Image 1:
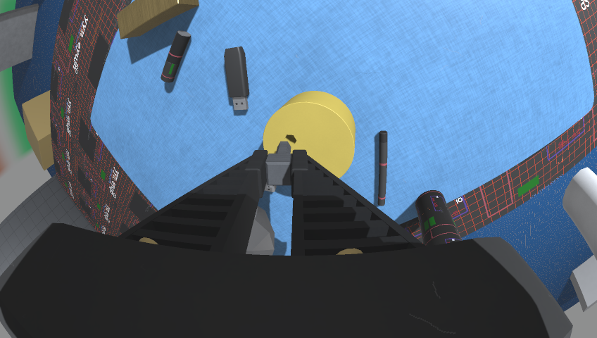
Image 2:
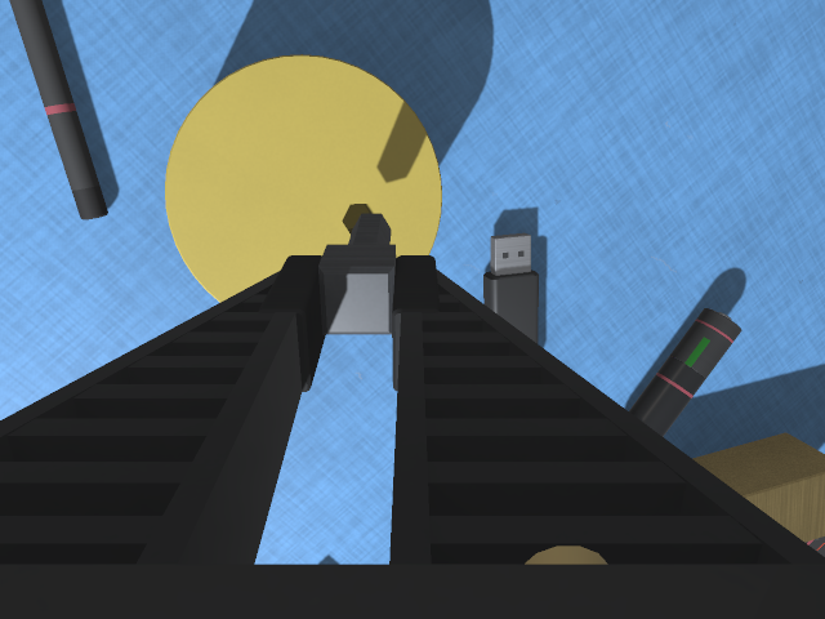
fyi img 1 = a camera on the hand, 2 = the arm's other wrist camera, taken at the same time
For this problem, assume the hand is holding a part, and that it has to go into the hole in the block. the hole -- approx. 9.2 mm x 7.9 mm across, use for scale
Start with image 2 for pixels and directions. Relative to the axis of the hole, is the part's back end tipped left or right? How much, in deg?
left, 14 degrees
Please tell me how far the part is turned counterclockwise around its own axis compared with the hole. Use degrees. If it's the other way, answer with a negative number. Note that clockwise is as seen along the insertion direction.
0
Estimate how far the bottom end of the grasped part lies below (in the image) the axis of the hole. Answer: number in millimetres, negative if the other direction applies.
0.5
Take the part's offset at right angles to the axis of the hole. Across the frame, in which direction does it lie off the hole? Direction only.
right
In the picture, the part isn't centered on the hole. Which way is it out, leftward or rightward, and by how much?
Rightward, 0.8 mm
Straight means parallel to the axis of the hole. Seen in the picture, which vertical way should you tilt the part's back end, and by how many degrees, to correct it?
Up, 8°
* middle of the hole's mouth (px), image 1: [290, 140]
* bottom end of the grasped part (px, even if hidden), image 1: [284, 146]
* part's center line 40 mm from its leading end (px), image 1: [279, 172]
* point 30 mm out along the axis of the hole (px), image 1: [276, 161]
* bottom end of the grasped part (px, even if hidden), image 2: [372, 228]
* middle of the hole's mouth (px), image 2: [360, 220]
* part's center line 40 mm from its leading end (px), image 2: [358, 296]
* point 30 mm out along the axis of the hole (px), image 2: [384, 239]
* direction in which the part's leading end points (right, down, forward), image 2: [0.00, -0.40, 0.91]
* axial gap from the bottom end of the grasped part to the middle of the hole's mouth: 11.7 mm
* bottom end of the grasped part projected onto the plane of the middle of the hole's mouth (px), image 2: [363, 222]
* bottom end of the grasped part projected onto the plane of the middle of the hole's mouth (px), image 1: [289, 139]
